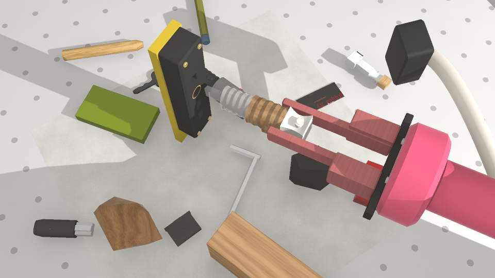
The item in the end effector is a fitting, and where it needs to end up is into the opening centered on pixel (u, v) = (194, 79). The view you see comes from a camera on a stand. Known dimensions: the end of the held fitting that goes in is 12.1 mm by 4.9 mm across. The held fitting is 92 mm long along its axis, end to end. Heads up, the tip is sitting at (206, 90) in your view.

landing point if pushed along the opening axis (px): (201, 87)
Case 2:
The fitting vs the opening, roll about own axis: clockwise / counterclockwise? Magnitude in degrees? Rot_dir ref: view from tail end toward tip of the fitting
Can't tell exactly from this view: probably between 11 degrees clockwise and 22 degrees counterclockwise. I'd look again from closer, or from another side.
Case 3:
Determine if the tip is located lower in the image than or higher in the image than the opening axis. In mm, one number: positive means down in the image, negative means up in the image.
+3.3
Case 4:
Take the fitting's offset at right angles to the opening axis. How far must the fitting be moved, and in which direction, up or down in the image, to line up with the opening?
3.3 mm up
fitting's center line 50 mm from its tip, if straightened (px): (257, 117)
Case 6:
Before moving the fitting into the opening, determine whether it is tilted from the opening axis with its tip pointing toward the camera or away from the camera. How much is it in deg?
away, 2 degrees
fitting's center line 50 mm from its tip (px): (259, 112)
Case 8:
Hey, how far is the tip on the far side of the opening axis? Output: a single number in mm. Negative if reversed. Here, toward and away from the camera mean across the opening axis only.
+24.1
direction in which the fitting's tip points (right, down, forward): [-0.89, -0.38, 0.25]
